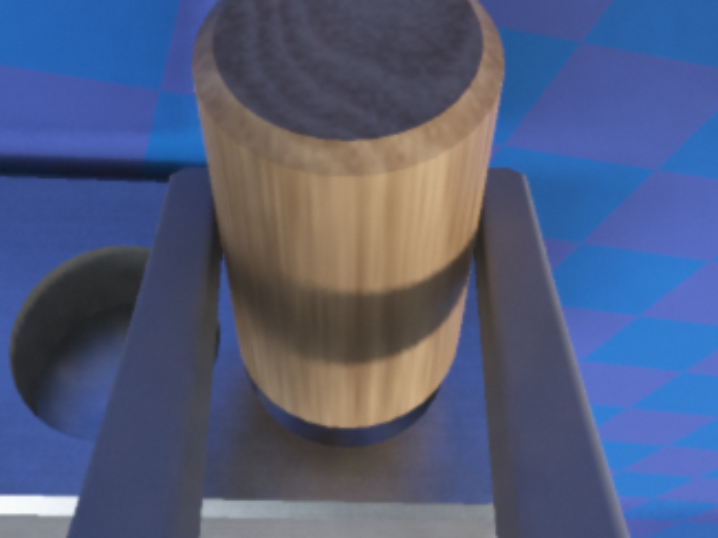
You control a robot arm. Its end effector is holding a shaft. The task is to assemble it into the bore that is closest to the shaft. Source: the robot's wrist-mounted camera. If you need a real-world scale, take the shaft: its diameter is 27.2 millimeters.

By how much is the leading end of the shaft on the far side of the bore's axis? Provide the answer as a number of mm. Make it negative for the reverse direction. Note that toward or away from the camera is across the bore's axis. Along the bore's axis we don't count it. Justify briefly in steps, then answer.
Tip at (347, 329), bore at (345, 344)
Gap along the axis ≈ 10.7 mm
Pushed straight in, it lands at (342, 361)
Its miss has a component of 17.0 px toward the camera
Scale that way ≈ 7.13 px/mm
Offset = 17.0 / 7.13 = 2.4 mm
=> -2.4
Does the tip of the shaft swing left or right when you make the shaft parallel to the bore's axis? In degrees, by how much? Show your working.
Tip at (347, 329)
50 mm back along its center line: (347, 47)
If it were straight, that would be at (391, 96)
The difference has a component of 53.1 px left
At about 11.73 px/mm, that's 53.1 / 11.73 = 4.5 mm
Its rear end leans asin(4.5 / 50) = 5° that way, so its tip points right
=> left, 5°
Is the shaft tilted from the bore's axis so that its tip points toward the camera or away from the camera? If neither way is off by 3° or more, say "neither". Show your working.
Tip at (347, 329)
50 mm back along its center line: (347, 47)
If it were straight, that would be at (391, 96)
The difference has a component of 43.2 px away from the camera
At about 9.36 px/mm, that's 43.2 / 9.36 = 4.6 mm
Its rear end leans asin(4.6 / 50) = 5° that way, so its tip points toward the camera
=> toward
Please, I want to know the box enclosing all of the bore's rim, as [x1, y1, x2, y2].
[243, 253, 446, 446]
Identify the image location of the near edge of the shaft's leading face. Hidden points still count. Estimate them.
(330, 416)
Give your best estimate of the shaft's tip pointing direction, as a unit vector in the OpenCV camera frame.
[0.00, 0.64, 0.76]
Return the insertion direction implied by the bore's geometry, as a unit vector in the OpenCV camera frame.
[-0.07, 0.56, 0.83]
